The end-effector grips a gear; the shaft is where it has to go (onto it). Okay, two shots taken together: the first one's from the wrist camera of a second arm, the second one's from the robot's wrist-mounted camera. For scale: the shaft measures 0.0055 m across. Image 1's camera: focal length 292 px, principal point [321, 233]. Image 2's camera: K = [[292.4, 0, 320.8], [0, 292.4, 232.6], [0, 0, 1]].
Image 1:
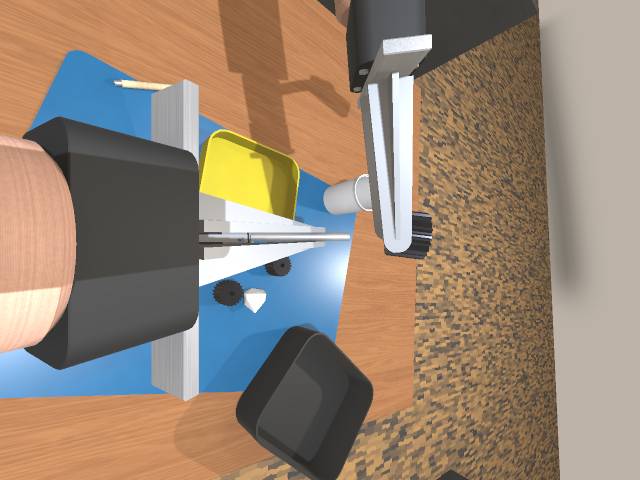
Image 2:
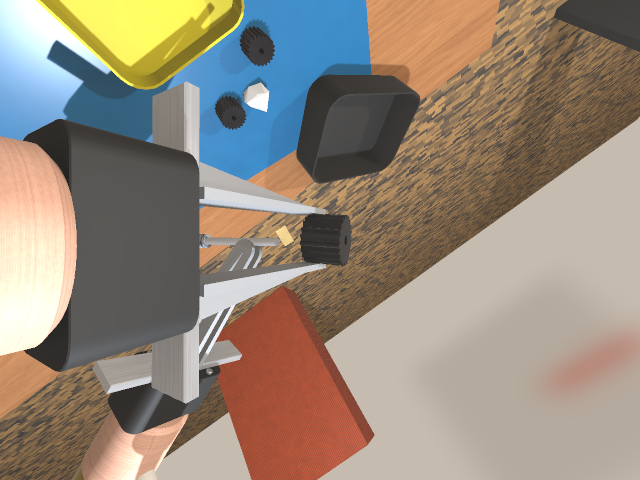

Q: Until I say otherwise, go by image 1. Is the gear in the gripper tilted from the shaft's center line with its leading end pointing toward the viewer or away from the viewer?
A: away
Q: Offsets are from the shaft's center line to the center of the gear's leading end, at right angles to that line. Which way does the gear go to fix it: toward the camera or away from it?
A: Toward the camera, 2 mm.
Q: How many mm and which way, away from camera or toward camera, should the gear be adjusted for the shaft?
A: 2 mm toward the camera.
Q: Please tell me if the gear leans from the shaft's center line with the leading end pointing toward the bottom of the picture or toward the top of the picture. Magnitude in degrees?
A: up, 7 degrees
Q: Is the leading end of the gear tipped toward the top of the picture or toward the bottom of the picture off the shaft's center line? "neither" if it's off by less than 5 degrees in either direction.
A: up
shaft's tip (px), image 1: [349, 236]
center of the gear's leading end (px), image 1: [388, 231]
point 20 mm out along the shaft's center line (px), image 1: [379, 236]
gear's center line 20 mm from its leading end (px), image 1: [418, 235]
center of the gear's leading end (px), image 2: [309, 237]
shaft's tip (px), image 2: [277, 242]
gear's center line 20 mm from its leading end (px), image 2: [339, 240]
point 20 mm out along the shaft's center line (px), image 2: [302, 242]
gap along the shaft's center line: 26 mm
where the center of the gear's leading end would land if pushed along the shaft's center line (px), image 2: [274, 237]
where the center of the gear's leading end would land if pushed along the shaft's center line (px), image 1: [348, 231]
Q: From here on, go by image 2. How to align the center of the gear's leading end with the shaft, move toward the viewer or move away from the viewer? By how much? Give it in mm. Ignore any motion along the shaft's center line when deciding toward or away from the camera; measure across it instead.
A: away, 3 mm
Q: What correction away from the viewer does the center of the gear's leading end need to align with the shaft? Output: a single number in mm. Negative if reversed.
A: 3
